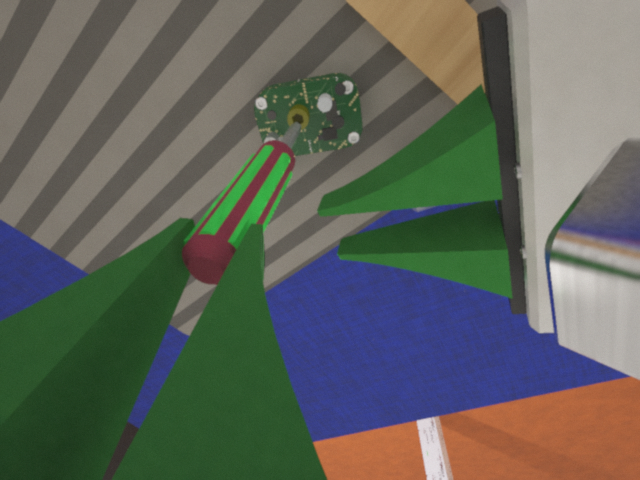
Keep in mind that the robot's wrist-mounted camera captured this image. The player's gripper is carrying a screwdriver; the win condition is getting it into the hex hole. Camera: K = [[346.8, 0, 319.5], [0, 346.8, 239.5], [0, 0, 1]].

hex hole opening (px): (297, 119)
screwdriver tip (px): (296, 127)
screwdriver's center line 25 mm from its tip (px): (283, 148)
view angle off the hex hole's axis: 18°
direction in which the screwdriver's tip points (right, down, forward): [0.16, -0.60, 0.79]
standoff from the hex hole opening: 12.8 mm
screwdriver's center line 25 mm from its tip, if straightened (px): (290, 147)
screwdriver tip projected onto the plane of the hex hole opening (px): (299, 118)
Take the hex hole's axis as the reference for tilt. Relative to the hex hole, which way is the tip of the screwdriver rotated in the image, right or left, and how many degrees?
Right, 6 degrees
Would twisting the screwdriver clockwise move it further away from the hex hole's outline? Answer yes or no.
Yes
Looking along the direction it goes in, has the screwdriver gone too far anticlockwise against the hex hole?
No
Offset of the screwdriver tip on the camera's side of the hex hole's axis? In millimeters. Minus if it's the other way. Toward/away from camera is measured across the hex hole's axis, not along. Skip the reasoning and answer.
0.6
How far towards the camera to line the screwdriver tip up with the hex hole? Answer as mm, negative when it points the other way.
-0.6
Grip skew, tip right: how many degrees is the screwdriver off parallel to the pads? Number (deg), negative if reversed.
5
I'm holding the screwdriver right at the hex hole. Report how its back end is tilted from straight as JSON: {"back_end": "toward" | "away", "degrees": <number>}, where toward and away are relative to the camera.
{"back_end": "away", "degrees": 3}
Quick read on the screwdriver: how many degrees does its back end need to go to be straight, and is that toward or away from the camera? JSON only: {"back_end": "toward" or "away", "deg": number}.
{"back_end": "toward", "deg": 3}
